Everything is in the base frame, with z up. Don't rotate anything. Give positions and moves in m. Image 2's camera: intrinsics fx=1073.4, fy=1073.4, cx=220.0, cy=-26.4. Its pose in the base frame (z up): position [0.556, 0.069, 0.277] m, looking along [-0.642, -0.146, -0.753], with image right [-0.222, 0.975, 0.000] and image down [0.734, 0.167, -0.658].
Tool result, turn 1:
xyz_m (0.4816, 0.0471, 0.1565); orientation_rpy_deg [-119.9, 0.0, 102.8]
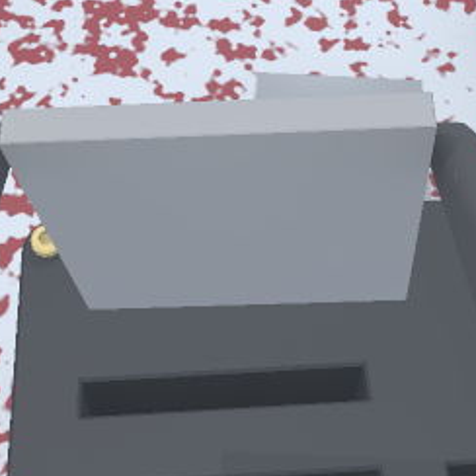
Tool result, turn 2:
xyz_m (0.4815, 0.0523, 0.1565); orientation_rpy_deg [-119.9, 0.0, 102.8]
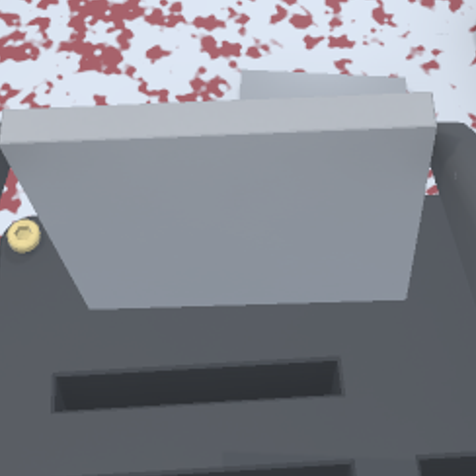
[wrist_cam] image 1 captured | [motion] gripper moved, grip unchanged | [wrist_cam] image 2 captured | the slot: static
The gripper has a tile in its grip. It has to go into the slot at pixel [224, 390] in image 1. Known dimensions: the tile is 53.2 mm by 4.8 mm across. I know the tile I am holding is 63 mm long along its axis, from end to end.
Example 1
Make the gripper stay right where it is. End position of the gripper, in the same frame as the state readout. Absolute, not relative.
(0.4815, 0.0523, 0.1565)
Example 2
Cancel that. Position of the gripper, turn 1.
(0.4816, 0.0471, 0.1565)
